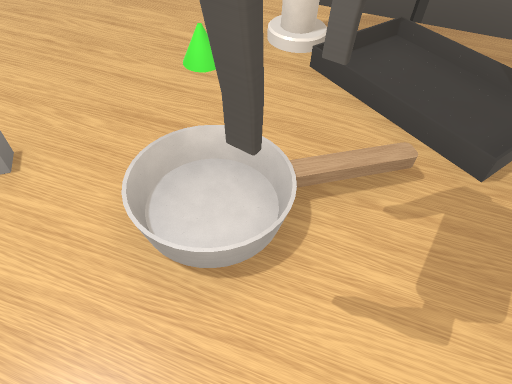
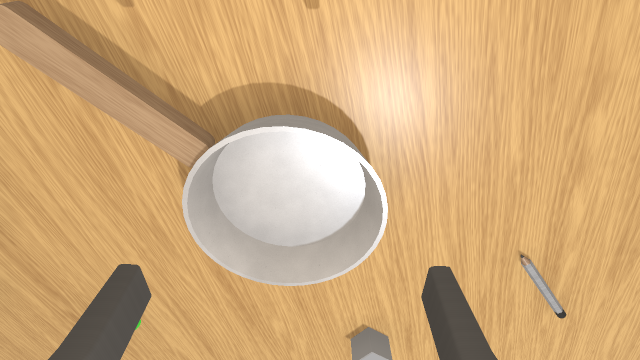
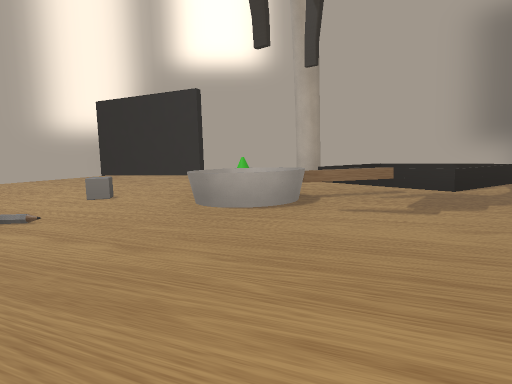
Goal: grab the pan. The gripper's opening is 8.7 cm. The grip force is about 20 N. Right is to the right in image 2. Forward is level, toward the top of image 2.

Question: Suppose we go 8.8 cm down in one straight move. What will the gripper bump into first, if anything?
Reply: Nothing
